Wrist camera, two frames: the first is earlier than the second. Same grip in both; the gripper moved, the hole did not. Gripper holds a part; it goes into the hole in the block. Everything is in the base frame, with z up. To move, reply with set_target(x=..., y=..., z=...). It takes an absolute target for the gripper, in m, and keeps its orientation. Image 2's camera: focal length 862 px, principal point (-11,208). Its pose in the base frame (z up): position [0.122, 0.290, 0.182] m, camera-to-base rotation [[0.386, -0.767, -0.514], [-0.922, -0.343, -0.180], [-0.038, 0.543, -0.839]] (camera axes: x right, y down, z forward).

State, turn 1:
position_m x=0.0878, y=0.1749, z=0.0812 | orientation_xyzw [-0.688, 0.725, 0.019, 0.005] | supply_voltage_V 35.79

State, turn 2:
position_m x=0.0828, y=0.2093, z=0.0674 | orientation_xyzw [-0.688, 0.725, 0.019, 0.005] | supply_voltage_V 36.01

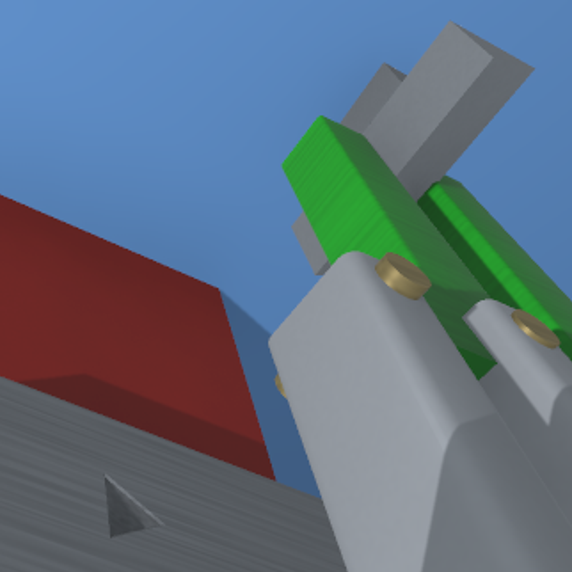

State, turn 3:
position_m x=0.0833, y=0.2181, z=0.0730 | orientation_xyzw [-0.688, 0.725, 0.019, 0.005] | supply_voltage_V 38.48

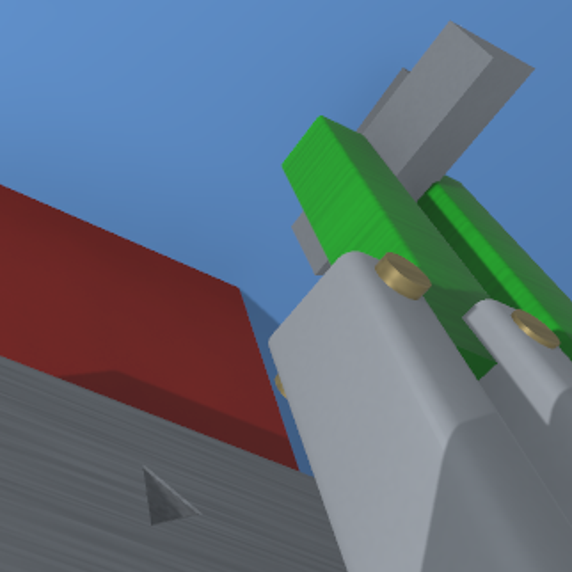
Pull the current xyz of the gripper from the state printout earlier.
x=0.0833, y=0.2181, z=0.0730
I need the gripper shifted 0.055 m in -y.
set_target(x=0.0833, y=0.1631, z=0.0730)
